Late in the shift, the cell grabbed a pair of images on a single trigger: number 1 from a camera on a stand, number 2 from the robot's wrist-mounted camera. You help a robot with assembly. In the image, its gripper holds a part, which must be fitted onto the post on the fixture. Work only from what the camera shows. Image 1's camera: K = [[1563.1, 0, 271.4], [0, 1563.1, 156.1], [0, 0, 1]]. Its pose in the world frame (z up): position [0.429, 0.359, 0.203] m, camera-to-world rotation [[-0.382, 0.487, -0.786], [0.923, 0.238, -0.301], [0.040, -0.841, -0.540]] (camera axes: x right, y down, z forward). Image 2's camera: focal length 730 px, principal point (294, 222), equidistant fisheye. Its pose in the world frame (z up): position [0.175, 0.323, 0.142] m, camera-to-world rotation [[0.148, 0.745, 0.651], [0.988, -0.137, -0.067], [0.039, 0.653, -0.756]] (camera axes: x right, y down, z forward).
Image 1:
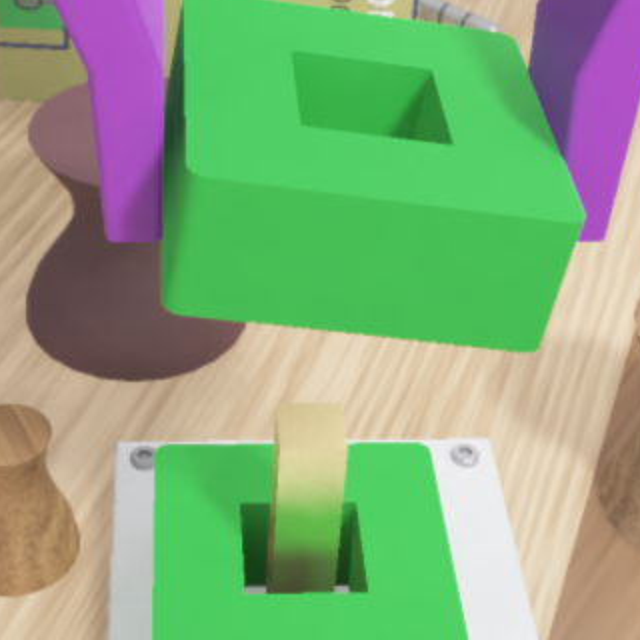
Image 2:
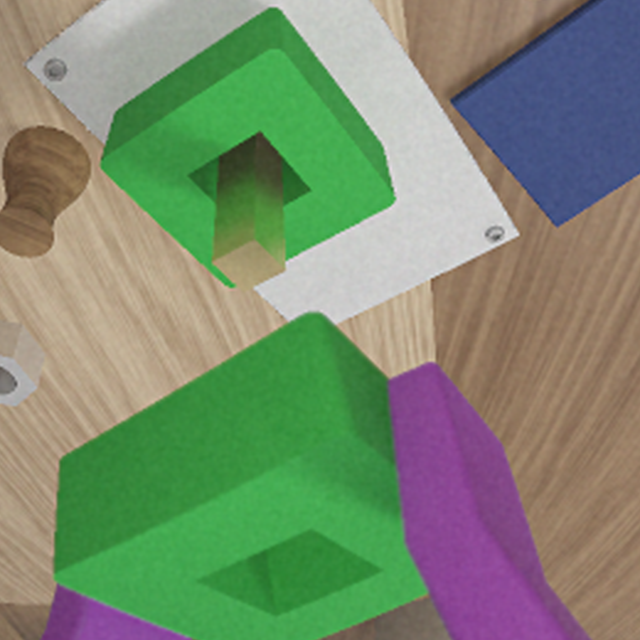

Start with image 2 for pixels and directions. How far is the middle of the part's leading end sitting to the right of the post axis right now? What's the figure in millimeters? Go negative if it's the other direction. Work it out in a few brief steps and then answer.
Leading end at (272, 464), post at (249, 266)
Gap along the axis ≈ 39.4 mm
Pushed straight on, it lands at (268, 279)
Its miss has a component of 19.2 px to the right
Scale that way ≈ 5.44 px/mm
Offset = 19.2 / 5.44 = 3.5 mm
Answer: 3.5

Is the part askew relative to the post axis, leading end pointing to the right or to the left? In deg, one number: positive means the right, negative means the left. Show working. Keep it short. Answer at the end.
Leading end at (272, 464)
10 mm back along its center line: (282, 520)
If it were straight, that would be at (274, 523)
The difference has a component of 7.9 px to the right
At about 7.06 px/mm, that's 7.9 / 7.06 = 1.1 mm
Its back end leans asin(1.1 / 10) = 6° that way, so its leading end points to the left
Answer: -6

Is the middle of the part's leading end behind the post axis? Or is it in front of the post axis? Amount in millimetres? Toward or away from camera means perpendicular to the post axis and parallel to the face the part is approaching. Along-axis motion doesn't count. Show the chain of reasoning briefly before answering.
Image 2: leading end at (272, 464), post at (249, 266)
Image 1: leading end at (337, 224), post at (311, 425)
Let g be the gap along the axis, d the offset away from image 2's camera, and s the offset to the right in image 2
s ≈ 3.5 mm
In image 2 it looks 29.8 mm out along the axis: 0.7 g + 0.72 d - 0.01 s = 29.8
In image 1 it looks 26.0 mm out along the axis: 0.74 g - 0.59 d - 0.32 s = 26.0
Solving: g = 39.3 mm, d = 3.3 mm
Answer: 3.3 mm behind

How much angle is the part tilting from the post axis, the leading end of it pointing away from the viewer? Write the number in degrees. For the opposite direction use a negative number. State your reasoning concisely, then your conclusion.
Leading end at (272, 464)
10 mm back along its center line: (282, 520)
If it were straight, that would be at (274, 523)
The difference has a component of 2.7 px toward the viewer
At about 2.98 px/mm, that's 2.7 / 2.98 = 0.9 mm
Its back end leans asin(0.9 / 10) = 5° that way, so its leading end points away from the viewer
Answer: 5

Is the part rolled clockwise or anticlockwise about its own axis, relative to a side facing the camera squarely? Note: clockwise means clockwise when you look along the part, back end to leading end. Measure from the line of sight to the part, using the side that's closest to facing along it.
Anticlockwise

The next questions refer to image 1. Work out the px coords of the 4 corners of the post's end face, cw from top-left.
(275, 403), (341, 403), (347, 448), (279, 449)

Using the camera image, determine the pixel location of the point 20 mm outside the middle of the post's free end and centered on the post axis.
(318, 318)

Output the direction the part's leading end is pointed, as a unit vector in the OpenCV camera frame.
[-0.18, 0.84, 0.52]

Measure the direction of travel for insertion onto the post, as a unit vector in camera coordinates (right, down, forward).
[-0.04, 0.84, 0.54]

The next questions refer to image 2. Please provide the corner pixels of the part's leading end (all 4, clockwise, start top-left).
(52, 459), (315, 303), (468, 456), (244, 565)

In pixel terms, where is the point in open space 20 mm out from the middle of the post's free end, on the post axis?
(248, 352)

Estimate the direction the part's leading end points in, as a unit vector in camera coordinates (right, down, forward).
[-0.15, -0.58, 0.80]

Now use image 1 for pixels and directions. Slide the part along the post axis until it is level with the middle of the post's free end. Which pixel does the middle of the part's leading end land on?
(320, 448)

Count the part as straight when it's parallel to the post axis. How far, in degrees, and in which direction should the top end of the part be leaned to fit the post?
8° to the left

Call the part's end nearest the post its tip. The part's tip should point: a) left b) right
b
